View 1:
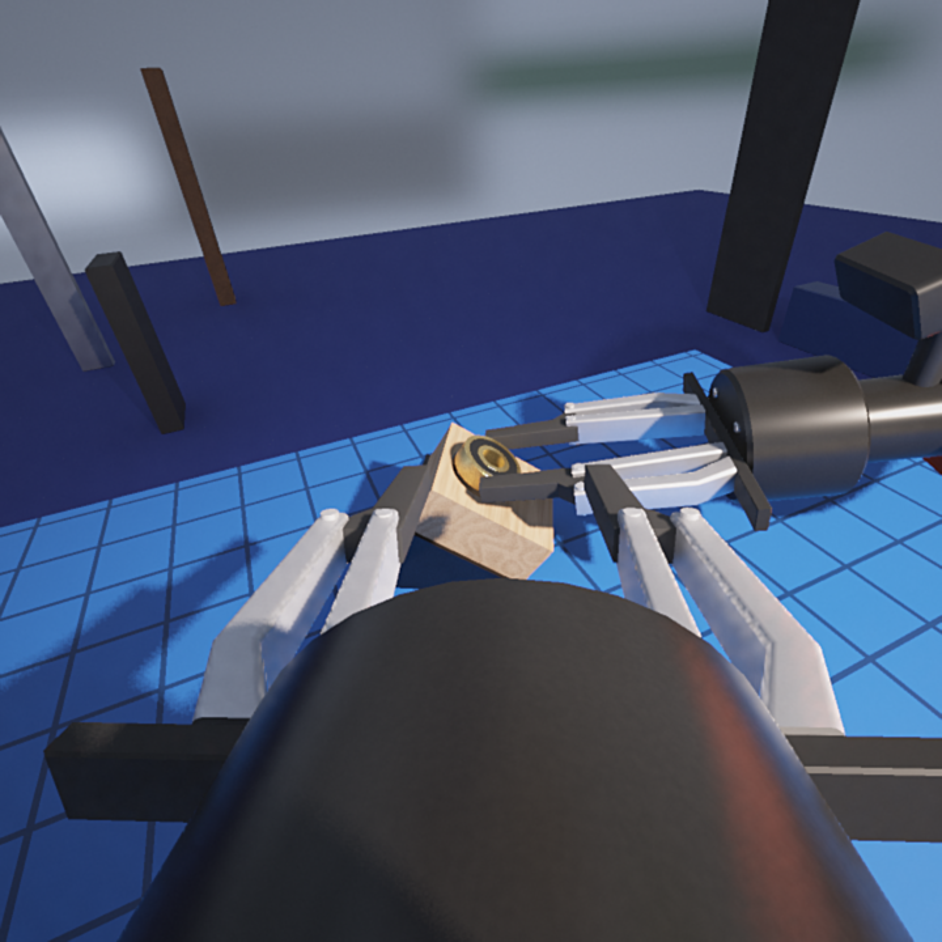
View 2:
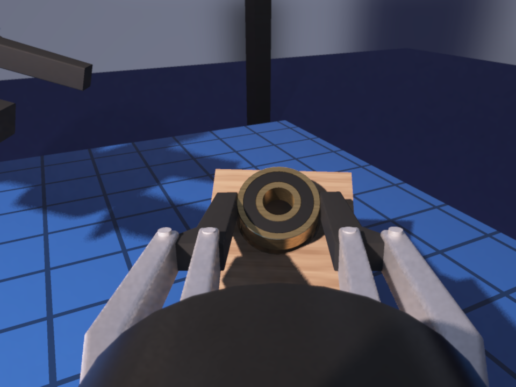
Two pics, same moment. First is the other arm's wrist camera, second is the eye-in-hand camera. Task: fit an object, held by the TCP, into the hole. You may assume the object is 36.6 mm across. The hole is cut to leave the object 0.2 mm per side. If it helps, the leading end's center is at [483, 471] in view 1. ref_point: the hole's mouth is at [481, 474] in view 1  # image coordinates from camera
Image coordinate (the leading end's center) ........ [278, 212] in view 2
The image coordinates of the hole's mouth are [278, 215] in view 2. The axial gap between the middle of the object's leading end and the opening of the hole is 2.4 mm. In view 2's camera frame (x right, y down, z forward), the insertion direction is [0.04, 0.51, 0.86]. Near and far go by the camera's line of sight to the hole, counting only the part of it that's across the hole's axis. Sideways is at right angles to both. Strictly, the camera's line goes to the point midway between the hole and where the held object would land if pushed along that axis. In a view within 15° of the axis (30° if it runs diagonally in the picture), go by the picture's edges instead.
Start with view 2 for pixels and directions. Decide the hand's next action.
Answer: It's lined up and straight, so push it straight in.
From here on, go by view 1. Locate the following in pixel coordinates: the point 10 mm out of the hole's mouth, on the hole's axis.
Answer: [490, 462]
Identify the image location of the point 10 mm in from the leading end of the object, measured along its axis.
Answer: [492, 459]
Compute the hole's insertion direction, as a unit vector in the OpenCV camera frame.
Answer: [-0.50, 0.68, 0.54]
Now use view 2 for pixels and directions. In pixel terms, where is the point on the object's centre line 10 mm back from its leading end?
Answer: [278, 202]
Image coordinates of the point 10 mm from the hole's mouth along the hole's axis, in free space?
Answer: [278, 204]
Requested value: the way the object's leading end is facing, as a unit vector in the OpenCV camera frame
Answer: [0.04, 0.51, 0.86]
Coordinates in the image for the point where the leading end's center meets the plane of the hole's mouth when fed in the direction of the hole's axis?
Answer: [278, 215]
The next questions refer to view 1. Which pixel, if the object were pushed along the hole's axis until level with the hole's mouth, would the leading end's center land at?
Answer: [481, 474]
